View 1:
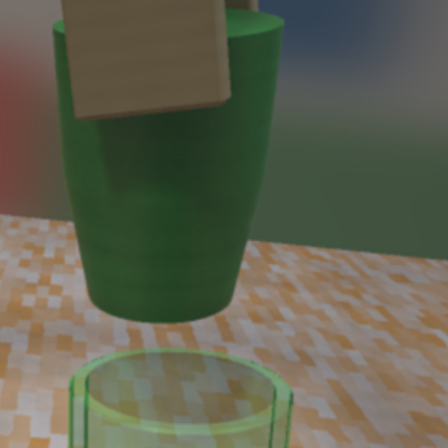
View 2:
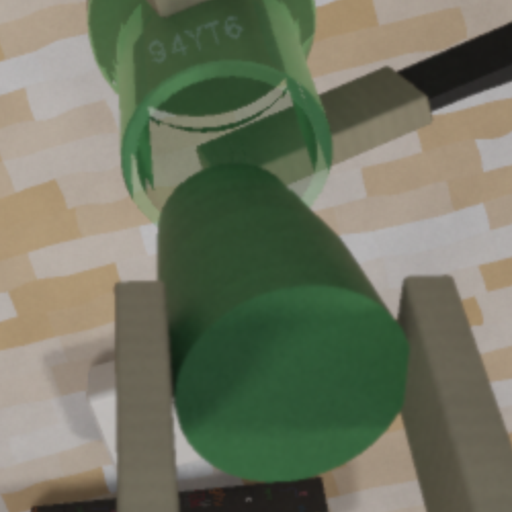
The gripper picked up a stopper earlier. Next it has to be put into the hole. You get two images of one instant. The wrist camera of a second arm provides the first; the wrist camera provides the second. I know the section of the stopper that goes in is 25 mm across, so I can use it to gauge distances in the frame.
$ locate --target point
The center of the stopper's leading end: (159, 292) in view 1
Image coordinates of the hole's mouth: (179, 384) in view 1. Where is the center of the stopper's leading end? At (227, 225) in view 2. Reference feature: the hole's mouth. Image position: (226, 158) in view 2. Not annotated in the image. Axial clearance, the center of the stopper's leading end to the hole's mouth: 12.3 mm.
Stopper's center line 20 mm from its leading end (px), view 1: (163, 143)
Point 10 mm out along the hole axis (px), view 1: (183, 314)
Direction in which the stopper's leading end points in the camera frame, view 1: [0.03, 0.89, 0.46]
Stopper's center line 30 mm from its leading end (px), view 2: (284, 364)
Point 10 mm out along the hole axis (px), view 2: (233, 194)
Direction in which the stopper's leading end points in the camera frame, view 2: [-0.13, -0.43, 0.89]
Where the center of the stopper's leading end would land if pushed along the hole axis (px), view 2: (219, 179)
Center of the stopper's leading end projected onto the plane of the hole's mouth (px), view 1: (156, 379)
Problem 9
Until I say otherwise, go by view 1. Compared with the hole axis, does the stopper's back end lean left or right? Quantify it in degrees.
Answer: Left, 0.9 deg
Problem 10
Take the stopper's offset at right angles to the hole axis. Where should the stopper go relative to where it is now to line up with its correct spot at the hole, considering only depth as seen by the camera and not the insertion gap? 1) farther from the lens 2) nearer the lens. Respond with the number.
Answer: 2
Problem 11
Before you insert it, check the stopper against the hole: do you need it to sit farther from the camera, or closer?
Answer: Closer
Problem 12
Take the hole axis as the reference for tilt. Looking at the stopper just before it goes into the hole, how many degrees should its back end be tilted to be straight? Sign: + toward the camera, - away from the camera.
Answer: -7.2°
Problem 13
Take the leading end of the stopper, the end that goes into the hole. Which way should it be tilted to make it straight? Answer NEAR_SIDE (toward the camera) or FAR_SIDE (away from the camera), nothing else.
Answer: NEAR_SIDE
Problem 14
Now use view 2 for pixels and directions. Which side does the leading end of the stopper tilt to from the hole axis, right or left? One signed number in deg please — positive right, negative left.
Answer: -7.2
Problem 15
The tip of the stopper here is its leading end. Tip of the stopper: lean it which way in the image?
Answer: Right
